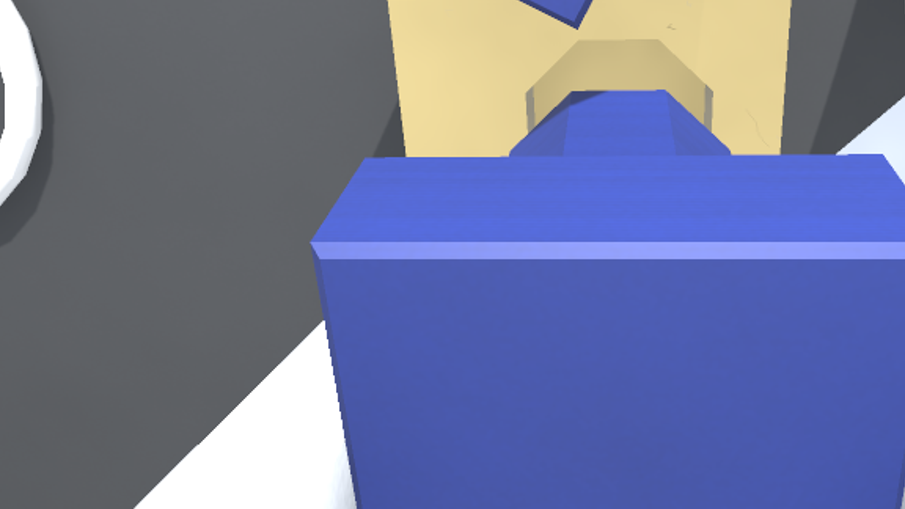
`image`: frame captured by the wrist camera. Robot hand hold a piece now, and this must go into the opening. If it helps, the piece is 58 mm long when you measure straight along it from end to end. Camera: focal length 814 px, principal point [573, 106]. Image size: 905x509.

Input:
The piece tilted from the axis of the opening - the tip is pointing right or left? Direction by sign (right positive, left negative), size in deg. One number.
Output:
-0.1
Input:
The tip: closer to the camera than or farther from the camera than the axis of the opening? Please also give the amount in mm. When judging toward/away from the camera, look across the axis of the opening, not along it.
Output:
0.0 mm
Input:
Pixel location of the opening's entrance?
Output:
[619, 127]
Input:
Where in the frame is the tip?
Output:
[619, 190]
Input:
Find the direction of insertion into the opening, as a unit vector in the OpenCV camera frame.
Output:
[0.05, -0.38, 0.92]
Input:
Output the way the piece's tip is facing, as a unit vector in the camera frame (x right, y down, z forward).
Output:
[0.05, -0.38, 0.93]
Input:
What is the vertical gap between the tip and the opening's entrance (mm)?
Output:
24.6 mm
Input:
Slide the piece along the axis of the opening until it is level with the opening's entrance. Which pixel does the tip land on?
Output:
[618, 127]
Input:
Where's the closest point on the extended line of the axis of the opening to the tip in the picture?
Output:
[619, 190]
